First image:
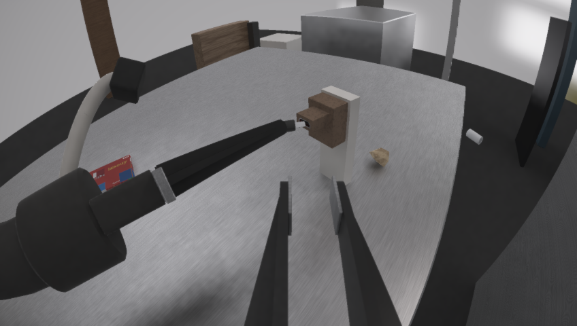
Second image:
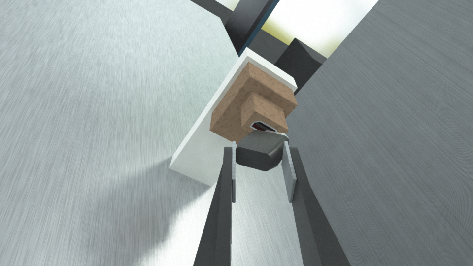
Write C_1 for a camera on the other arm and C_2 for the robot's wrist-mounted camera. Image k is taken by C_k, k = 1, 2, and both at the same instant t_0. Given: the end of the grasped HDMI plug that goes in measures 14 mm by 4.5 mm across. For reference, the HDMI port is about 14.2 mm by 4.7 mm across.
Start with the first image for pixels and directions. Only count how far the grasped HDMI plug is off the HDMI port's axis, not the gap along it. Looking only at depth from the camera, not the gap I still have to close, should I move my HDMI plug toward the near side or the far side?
Toward the far side.

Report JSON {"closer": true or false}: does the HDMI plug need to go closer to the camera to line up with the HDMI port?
{"closer": false}

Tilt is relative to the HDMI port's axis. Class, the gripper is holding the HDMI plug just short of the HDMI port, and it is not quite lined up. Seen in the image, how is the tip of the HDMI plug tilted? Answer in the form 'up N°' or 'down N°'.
down 16°

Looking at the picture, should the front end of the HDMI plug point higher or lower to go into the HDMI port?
higher

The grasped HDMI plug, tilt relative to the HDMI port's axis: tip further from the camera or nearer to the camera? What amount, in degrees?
Nearer, 25 degrees

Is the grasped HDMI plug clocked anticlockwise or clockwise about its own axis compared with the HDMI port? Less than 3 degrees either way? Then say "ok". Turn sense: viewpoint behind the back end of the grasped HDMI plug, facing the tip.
Anticlockwise
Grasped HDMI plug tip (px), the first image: [303, 124]
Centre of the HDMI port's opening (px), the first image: [304, 122]
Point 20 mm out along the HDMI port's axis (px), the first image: [287, 130]
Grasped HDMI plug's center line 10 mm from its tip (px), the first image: [292, 125]
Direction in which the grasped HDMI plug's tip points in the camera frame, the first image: [0.98, -0.16, 0.09]
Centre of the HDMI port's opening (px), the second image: [265, 129]
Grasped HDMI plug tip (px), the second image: [275, 135]
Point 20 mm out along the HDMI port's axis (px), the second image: [268, 154]
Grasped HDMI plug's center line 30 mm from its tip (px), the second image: [253, 158]
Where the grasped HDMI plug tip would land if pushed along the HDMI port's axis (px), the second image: [274, 130]
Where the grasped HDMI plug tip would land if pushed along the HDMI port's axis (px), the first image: [307, 122]
